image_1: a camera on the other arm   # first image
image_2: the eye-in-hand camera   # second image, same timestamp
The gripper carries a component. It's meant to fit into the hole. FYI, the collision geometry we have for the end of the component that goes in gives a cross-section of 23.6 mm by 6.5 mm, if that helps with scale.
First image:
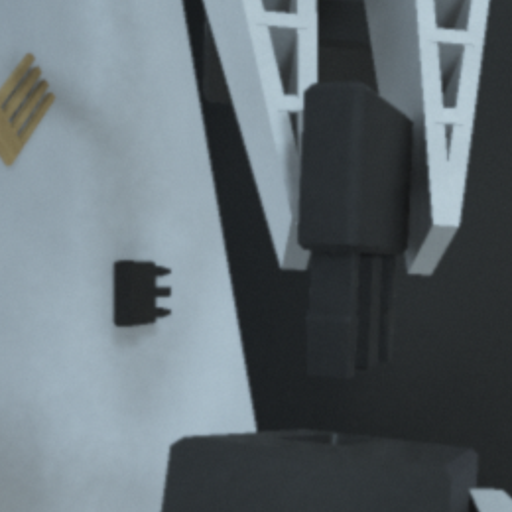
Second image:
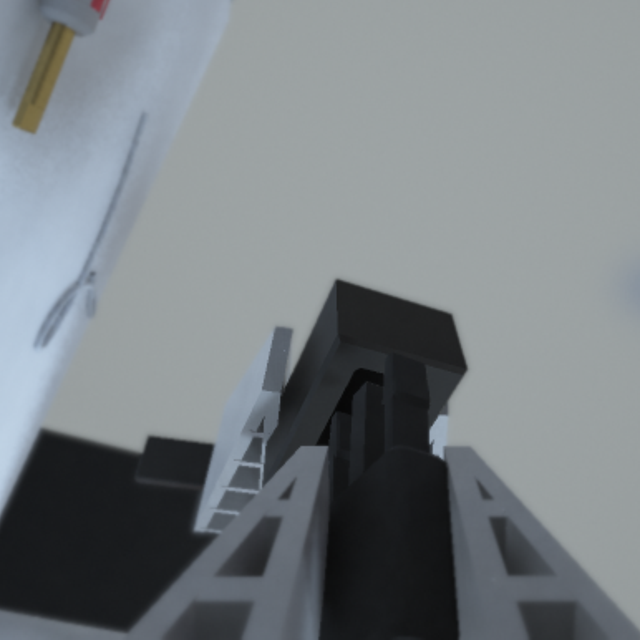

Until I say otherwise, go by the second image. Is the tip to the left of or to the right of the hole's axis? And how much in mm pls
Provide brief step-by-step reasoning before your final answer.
Tip at (376, 392), hole at (351, 416)
Gap along the axis ≈ 9.9 mm
Pushed straight in, it lands at (372, 353)
Its miss has a component of 26.2 px to the right
Scale that way ≈ 5.31 px/mm
Offset = 26.2 / 5.31 = 4.9 mm
Answer: right, 4.9 mm

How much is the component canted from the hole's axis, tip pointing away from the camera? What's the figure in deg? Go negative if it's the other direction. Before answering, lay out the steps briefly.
Tip at (376, 392)
30 mm back along its center line: (373, 583)
If it were straight, that would be at (393, 561)
The difference has a component of 23.8 px further from the camera
At about 4.46 px/mm, that's 23.8 / 4.46 = 5.3 mm
Its rear end leans asin(5.3 / 30) = 10° that way, so its tip points nearer to the camera
Answer: -10

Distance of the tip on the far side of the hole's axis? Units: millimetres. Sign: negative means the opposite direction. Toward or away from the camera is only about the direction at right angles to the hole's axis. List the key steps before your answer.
The second image: tip at (376, 392), hole at (351, 416)
The first image: tip at (352, 366), hole at (334, 438)
Let g be the gap along the axis, d the offset away from the second image's camera, and s the offset to the right in the second image
s ≈ 4.9 mm
In the second image it looks -3.7 mm out along the axis: 0.73 g + 0.69 d - 0.02 s = -3.7
In the first image it looks 10.8 mm out along the axis: 1.0 g - 0.05 d + 0.01 s = 10.8
Solving: g = 10.0 mm, d = -15.8 mm
Answer: -15.8

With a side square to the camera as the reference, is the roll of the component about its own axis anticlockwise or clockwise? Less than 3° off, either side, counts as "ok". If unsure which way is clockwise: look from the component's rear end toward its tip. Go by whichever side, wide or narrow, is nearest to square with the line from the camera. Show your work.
Across its tip, its midline runs from (359, 386) to (393, 397)
Square to the camera, that would run from (357, 392) to (396, 392)
So it's rolled about 29° clockwise
Answer: clockwise

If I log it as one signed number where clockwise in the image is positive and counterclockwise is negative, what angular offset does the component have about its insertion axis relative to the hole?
6°

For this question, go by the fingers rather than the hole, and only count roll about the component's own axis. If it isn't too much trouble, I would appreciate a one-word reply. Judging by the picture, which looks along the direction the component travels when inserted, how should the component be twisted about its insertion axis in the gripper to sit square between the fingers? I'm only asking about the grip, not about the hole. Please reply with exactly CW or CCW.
CCW

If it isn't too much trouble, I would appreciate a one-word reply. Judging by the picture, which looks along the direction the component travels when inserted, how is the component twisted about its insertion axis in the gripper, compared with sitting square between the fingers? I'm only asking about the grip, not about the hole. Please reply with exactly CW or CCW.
CW
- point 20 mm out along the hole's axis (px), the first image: (349, 282)
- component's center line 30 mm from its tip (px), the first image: (360, 167)
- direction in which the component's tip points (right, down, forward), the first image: [-0.04, 1.00, 0.00]
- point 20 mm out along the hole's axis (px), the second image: (355, 506)
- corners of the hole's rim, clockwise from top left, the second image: (356, 366), (394, 376), (346, 461), (310, 454)
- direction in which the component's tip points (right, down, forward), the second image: [0.00, -0.66, 0.75]
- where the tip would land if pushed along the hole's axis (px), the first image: (345, 434)
